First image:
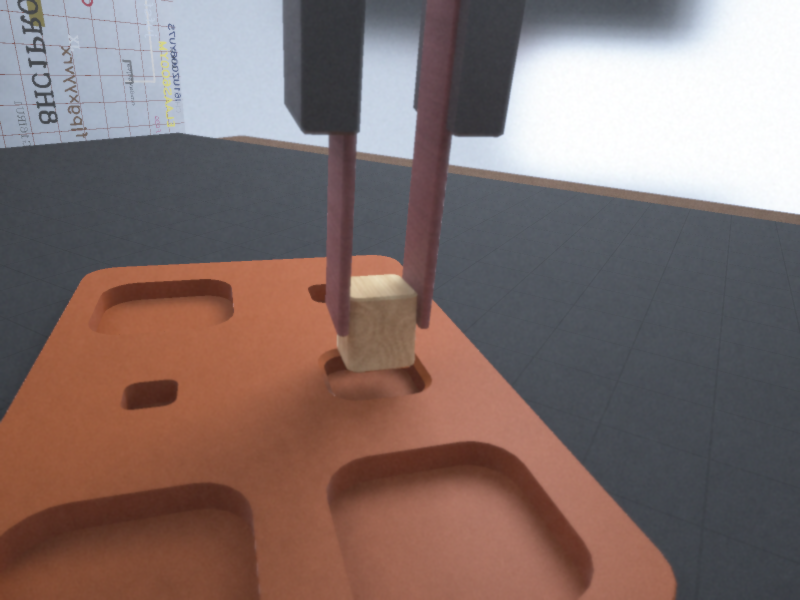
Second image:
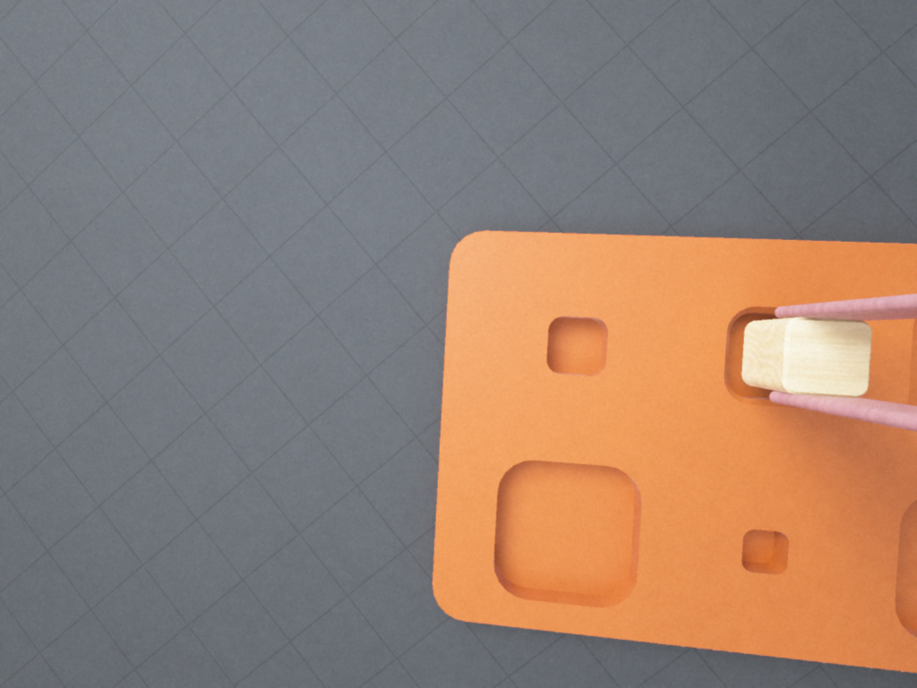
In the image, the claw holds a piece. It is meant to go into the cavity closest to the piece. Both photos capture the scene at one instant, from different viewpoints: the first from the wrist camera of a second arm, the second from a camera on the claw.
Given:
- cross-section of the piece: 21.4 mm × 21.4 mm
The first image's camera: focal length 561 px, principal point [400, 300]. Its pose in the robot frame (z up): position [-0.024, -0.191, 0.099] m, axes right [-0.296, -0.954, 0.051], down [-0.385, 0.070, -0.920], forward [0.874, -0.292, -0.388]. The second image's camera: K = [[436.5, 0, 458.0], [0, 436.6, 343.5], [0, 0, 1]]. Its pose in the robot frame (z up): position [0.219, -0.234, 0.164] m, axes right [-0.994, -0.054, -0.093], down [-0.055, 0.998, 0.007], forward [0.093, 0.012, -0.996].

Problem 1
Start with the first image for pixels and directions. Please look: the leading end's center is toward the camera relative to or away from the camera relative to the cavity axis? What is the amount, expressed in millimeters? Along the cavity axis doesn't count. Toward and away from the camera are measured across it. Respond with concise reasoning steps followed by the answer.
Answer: The first image: leading end at [374, 356], cavity at [373, 369]
The second image: leading end at [777, 354], cavity at [777, 356]
Let g be the gap along the axis, d the offset away from the first image's camera, and s the offset to the right in the first image
s ≈ 0.1 mm
In the first image it looks 4.2 mm out along the axis: 0.87 g + 0.5 d = 4.2
In the second image it looks 0.0 mm out along the axis: 0.51 g - 0.83 d + 0.23 s = 0.0
Solving: g = 3.6 mm, d = 2.2 mm
Final answer: Away, 2.2 mm

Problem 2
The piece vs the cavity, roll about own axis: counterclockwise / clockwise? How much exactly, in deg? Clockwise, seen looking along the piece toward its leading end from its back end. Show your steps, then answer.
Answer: Across its leading end, its midline runs from [344, 359] to [404, 353]
Matched to the cavity, that would run from [344, 359] to [404, 353]
So it's rolled about 0°
Final answer: 0 degrees

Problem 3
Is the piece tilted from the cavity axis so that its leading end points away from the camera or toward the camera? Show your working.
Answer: If it were straight, the piece would be seen about 61° from end-on
It's seen about 64° from end-on
Its back end leans 64 - 61 = 3° away from the camera, so its leading end points toward the camera
Final answer: Toward

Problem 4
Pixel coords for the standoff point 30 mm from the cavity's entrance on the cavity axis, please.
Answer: [377, 281]

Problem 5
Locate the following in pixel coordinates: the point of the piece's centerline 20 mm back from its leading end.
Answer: [375, 297]

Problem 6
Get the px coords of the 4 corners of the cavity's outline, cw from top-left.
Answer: [320, 352], [403, 344], [432, 388], [337, 399]

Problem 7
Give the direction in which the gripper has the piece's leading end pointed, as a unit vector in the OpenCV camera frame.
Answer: [-0.03, 0.94, 0.35]

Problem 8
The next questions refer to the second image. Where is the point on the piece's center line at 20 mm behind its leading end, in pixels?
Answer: [818, 356]

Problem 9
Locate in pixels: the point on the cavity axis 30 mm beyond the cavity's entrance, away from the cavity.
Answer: [848, 361]

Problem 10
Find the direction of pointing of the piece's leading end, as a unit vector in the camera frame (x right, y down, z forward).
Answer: [0.14, -0.01, 0.99]

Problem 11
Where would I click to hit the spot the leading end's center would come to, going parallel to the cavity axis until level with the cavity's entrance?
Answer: [770, 354]

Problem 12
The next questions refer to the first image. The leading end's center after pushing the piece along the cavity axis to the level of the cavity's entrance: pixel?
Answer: [374, 365]

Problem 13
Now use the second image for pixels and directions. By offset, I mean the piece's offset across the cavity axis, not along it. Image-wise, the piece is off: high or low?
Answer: High

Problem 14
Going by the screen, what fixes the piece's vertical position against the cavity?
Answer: Bring it lower

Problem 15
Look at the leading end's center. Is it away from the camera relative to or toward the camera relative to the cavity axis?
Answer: Toward
